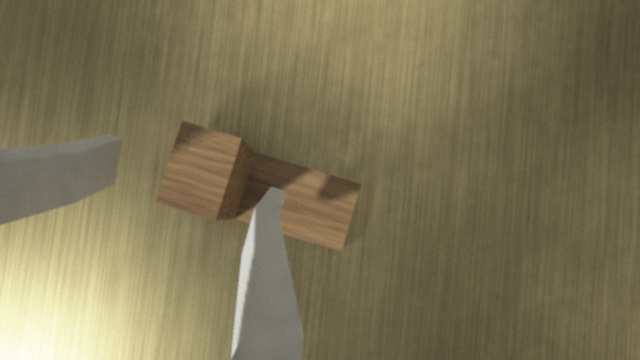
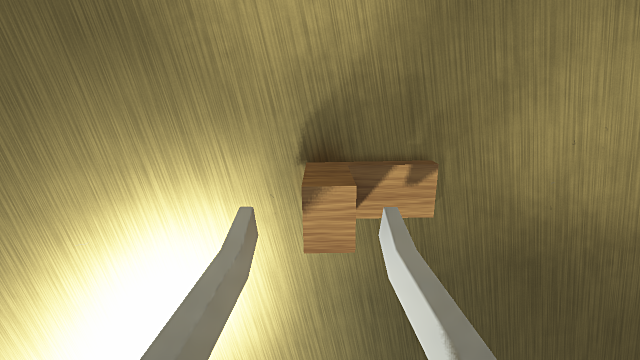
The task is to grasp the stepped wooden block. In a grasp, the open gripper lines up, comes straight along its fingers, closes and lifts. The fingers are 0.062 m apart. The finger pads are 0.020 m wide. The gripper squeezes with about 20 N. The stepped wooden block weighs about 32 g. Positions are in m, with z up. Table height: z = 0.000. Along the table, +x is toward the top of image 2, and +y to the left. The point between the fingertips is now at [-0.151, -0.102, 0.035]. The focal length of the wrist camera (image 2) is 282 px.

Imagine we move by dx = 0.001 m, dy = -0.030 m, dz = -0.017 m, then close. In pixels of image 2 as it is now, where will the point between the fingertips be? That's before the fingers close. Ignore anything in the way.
[372, 208]

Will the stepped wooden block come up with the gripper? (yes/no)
no
